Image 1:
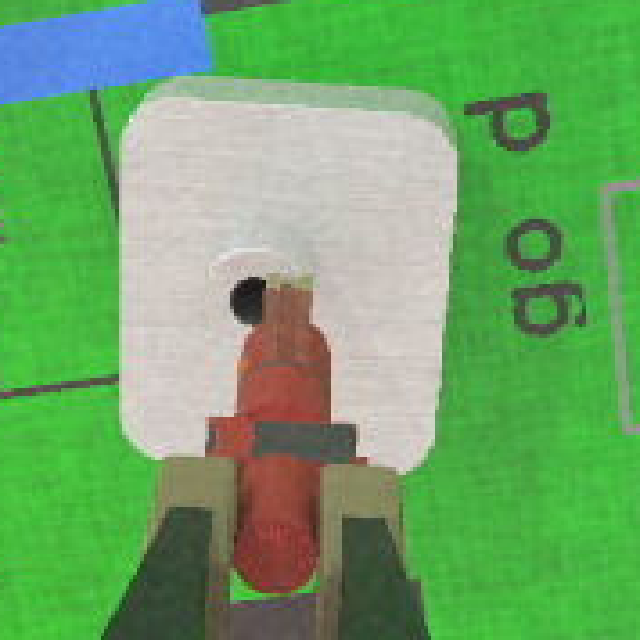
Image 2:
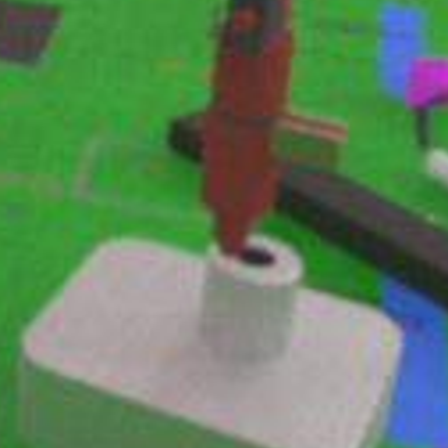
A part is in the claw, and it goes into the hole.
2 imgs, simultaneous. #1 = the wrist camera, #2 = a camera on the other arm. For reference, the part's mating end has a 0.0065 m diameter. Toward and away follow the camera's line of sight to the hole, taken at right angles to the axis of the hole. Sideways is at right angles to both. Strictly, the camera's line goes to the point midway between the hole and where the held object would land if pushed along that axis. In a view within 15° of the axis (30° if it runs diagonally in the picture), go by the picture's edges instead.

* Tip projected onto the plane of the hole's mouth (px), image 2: (226, 263)
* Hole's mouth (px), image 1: (255, 302)
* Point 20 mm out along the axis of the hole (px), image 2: (270, 157)
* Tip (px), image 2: (228, 254)
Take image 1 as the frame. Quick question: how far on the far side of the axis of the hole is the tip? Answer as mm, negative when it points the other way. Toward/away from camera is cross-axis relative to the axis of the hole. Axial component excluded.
2.4
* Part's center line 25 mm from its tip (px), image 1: (284, 393)
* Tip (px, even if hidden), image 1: (287, 331)
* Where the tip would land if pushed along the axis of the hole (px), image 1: (288, 327)
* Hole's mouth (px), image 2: (254, 256)
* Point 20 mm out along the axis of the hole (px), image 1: (241, 347)
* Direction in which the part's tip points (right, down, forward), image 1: [0.00, -0.46, 0.89]
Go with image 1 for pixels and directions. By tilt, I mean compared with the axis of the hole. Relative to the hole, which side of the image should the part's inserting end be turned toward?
Right
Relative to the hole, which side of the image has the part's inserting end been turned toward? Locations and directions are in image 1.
Left
